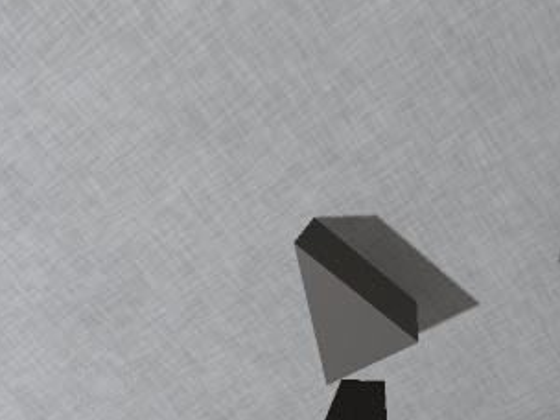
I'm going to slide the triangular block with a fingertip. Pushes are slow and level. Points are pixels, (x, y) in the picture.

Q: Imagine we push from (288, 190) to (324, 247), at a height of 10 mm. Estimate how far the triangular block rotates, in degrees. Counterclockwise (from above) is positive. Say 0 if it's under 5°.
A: 0
